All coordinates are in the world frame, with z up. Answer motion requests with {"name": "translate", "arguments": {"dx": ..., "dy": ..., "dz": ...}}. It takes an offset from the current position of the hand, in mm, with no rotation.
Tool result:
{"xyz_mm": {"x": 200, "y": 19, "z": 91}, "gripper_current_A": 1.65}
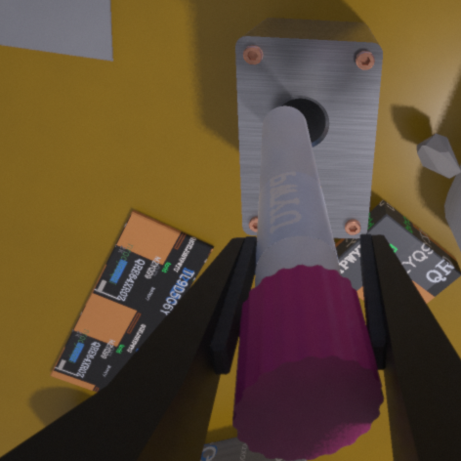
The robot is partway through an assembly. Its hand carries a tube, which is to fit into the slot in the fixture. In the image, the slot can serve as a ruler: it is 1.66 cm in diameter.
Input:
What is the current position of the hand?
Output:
{"x": 200, "y": 19, "z": 91}
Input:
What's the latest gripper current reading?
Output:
1.65 A
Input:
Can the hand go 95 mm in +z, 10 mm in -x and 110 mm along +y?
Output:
{"name": "translate", "arguments": {"dx": -10, "dy": 110, "dz": 95}}
